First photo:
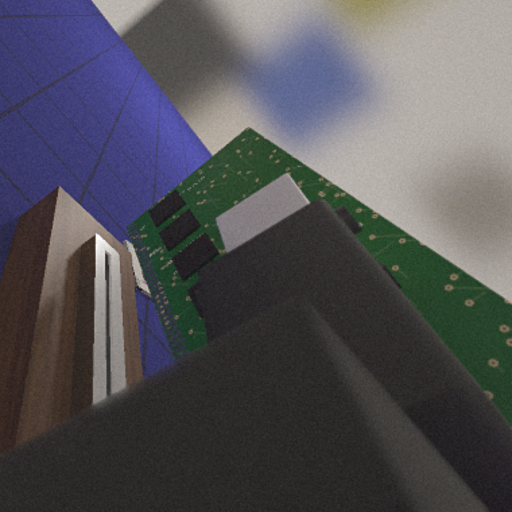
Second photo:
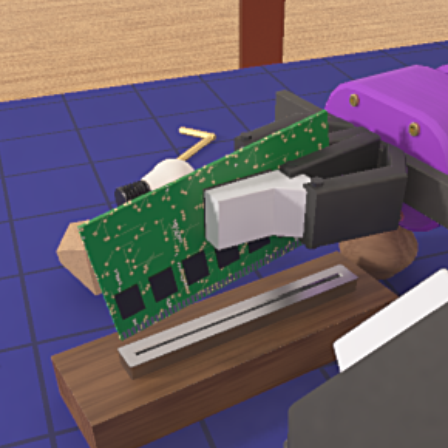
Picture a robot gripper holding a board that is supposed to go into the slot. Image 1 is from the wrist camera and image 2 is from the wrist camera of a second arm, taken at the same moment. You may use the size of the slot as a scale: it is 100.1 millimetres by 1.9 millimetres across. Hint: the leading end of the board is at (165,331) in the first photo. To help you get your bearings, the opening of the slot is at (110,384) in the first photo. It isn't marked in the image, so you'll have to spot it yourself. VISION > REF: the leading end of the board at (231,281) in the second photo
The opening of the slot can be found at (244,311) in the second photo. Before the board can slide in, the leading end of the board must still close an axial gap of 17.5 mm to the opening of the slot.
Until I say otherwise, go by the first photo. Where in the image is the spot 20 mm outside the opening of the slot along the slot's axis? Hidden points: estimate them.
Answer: (176,347)

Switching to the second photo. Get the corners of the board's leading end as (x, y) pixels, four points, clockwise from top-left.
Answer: (126,336), (325,229), (328,231), (128,338)

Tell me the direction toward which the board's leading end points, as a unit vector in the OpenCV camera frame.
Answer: [0.17, 0.69, 0.70]

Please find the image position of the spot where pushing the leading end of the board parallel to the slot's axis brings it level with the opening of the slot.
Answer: (232,315)

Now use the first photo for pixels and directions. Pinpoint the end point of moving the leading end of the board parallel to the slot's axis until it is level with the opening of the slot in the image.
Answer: (110,363)

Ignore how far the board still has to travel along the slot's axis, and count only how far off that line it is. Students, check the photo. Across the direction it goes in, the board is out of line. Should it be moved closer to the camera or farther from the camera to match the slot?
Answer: Closer

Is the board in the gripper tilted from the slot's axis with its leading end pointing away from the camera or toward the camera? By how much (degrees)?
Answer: 6.7° toward

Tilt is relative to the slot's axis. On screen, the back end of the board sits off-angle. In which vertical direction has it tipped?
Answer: Up

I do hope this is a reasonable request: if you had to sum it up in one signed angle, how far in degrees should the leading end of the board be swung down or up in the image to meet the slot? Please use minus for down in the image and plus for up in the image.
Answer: +6.8°

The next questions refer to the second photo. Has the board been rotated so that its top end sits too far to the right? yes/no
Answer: no

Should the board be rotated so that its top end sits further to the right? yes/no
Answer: yes
